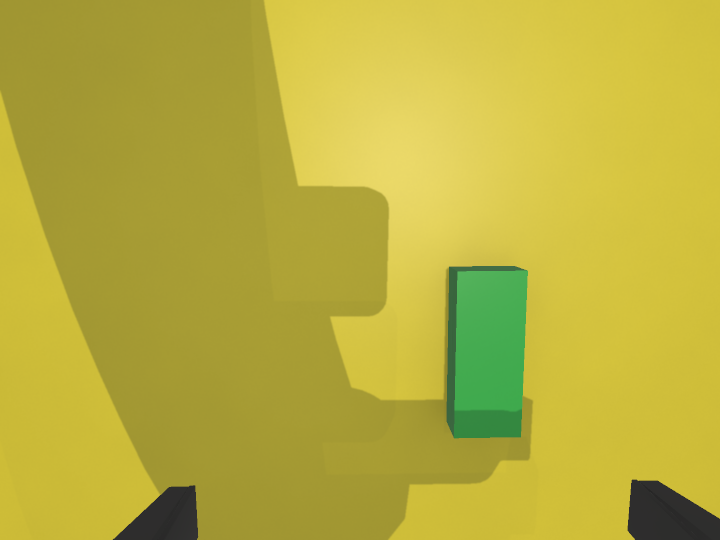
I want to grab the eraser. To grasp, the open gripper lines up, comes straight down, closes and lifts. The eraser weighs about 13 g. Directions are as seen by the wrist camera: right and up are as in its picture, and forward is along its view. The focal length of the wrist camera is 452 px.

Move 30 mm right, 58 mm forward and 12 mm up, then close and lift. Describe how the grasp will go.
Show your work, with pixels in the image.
Open fingertips: (343, 388) and (616, 385)
Their height above the table: 6 mm
Way in: clear.
The fingers overlap it by 6 mm from their tips.
Width at the pads: 22 mm
Once gripped, the pads press on it head-on.
Weight: about 13 g
Center of mass: (484, 350), 13 mm horizontally from the middle of where it's gripped
The pads can hold that.
Answer: It's held firmly, and lifts cleanly.
